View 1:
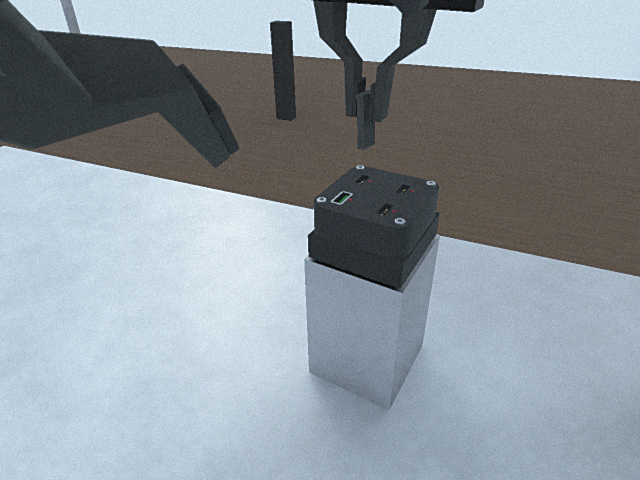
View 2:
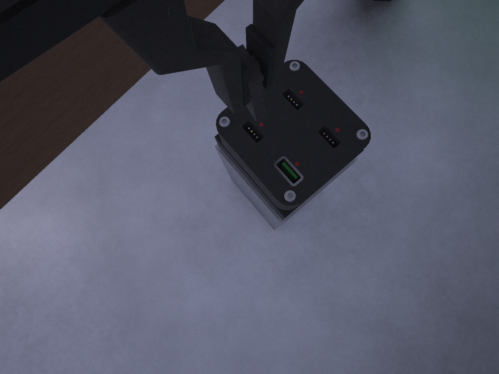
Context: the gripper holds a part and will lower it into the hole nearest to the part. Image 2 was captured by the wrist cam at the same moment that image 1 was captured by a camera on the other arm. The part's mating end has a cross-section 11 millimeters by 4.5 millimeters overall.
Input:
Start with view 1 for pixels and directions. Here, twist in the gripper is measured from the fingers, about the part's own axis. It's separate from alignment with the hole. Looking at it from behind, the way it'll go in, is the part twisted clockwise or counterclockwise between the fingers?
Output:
clockwise
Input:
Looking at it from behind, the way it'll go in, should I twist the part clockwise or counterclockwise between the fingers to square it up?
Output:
counterclockwise
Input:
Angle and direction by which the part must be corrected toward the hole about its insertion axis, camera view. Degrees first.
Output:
10.7° counterclockwise
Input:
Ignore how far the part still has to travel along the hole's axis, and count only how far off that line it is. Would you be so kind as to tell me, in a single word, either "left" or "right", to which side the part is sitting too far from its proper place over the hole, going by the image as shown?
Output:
right
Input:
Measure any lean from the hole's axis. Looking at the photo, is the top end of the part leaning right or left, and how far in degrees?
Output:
Left, 2.7°
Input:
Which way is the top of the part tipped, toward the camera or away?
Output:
away
